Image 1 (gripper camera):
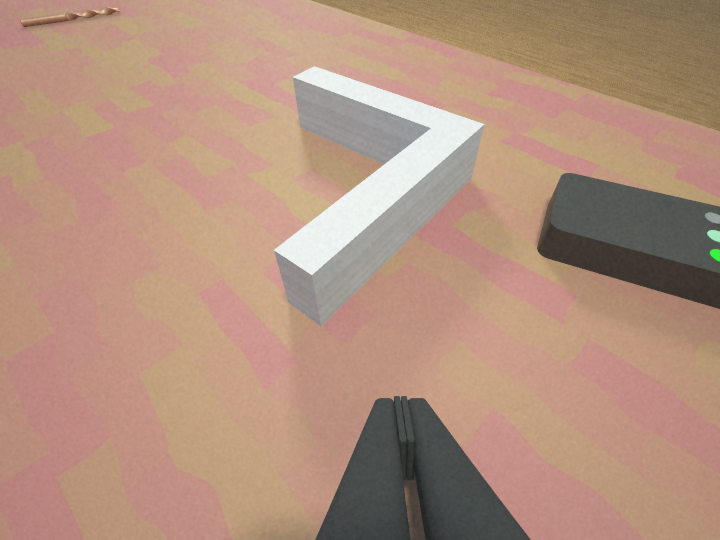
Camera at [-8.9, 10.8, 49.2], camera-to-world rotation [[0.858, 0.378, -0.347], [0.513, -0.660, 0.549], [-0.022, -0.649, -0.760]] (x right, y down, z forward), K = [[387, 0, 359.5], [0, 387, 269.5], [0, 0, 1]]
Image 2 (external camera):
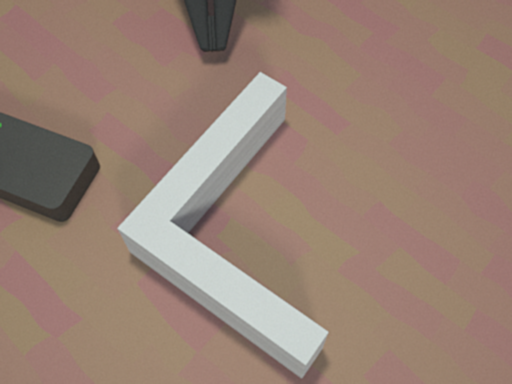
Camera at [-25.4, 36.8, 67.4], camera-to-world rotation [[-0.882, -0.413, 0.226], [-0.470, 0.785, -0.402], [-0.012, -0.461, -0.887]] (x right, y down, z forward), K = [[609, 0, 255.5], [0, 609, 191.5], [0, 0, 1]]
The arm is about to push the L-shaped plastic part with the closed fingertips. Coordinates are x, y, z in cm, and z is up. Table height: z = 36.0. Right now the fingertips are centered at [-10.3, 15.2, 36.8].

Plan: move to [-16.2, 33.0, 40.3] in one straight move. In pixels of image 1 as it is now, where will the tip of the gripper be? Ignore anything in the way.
[455, 59]

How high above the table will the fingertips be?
4.3 cm

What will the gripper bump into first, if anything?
The L-shaped plastic part
